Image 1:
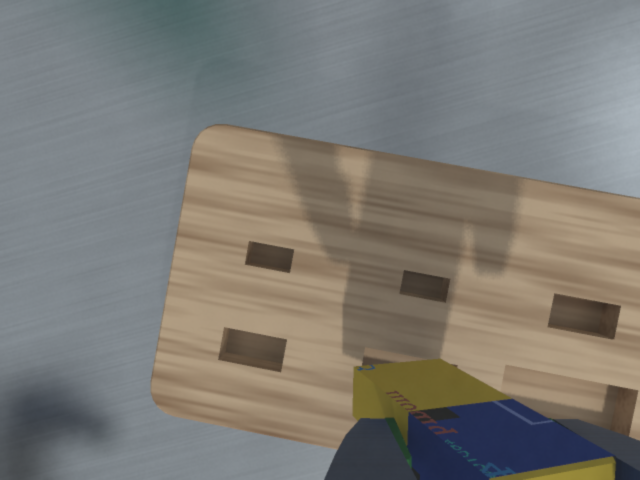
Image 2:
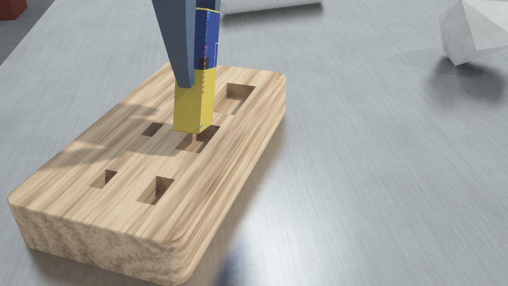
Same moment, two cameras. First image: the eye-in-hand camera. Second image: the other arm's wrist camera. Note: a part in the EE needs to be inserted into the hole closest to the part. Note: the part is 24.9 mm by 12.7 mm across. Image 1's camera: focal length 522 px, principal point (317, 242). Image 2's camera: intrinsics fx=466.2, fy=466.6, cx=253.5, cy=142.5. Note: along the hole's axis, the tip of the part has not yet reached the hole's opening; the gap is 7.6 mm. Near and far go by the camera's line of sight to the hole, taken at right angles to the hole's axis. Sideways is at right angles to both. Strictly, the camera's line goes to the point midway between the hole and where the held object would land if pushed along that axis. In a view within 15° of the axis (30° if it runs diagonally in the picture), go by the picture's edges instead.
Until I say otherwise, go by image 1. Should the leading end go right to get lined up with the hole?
Yes
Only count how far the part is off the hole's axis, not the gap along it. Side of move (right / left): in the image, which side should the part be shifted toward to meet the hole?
Right
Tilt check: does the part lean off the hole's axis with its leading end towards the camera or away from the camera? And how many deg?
Towards, 12°
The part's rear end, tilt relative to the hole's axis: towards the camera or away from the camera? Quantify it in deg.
Away, 12°
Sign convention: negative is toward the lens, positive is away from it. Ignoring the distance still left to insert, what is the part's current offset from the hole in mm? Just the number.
-2.1
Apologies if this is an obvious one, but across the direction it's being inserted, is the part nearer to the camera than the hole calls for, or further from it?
nearer
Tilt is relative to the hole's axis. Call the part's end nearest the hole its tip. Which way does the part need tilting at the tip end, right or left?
Right
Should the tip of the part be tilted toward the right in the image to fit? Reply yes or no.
yes
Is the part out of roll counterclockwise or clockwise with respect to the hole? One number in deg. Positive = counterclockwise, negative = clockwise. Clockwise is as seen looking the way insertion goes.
10
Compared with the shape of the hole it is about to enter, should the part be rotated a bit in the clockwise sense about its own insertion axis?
Yes
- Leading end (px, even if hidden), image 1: (396, 385)
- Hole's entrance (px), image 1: (406, 380)
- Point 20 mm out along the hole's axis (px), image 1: (417, 404)
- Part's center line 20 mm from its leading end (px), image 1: (437, 416)
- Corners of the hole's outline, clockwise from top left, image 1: (365, 347), (457, 365), (448, 413), (356, 394)
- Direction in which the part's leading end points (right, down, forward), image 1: [-0.31, -0.09, 0.95]
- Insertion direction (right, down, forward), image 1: [0.05, -0.03, 1.00]
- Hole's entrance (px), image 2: (198, 137)
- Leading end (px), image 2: (193, 128)
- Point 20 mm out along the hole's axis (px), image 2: (194, 102)
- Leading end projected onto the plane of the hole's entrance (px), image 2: (195, 141)
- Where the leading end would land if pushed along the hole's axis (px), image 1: (393, 377)
